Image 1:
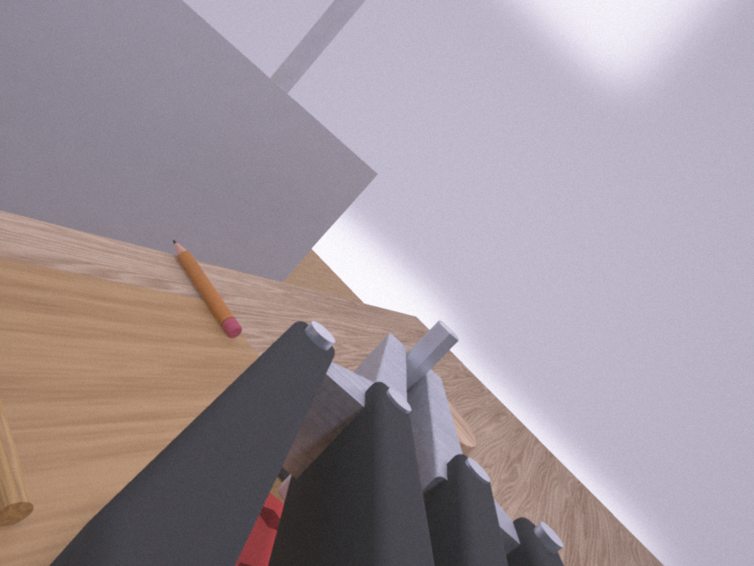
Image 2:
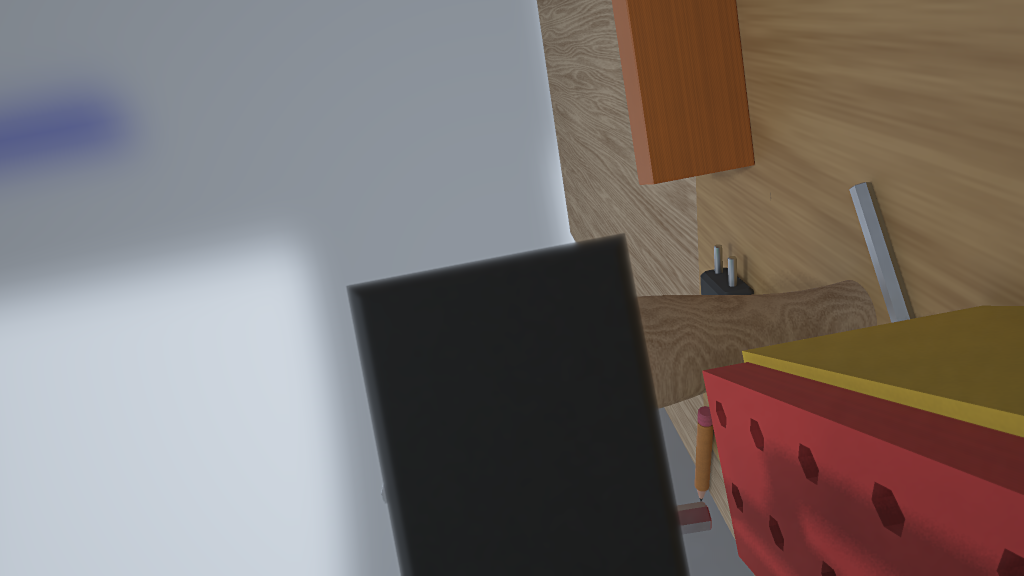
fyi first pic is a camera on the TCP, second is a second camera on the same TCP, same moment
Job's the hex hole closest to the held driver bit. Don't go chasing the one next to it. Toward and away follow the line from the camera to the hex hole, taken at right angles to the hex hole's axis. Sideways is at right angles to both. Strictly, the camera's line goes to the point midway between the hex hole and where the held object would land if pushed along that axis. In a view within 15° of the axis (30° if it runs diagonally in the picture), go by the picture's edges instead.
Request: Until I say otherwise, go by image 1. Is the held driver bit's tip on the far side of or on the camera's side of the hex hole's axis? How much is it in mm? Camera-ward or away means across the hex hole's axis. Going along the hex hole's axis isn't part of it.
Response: Camera's side, 4 mm

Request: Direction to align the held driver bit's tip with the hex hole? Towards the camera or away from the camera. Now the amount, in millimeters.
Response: Away, 4 mm

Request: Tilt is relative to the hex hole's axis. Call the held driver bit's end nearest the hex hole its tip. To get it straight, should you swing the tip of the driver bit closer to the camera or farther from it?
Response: farther

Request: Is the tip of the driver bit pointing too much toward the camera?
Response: Yes

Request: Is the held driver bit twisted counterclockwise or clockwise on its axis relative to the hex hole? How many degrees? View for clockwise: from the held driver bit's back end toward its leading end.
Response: Clockwise, 1 degree
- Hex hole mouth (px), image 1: (271, 518)
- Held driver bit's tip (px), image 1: (287, 496)
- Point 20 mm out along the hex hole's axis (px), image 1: (325, 461)
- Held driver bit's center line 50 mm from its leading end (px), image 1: (436, 343)
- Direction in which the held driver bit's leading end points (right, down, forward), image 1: [-0.68, 0.72, 0.11]
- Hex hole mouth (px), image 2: (737, 497)
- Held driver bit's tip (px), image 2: (708, 515)
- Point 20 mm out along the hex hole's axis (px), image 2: (658, 512)
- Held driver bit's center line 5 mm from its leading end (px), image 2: (687, 518)
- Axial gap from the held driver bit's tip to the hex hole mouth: 9 mm
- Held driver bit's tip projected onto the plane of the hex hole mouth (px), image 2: (743, 508)
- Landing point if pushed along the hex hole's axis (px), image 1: (263, 522)

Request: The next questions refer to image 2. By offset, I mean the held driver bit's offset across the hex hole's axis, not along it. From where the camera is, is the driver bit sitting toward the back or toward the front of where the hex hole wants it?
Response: front
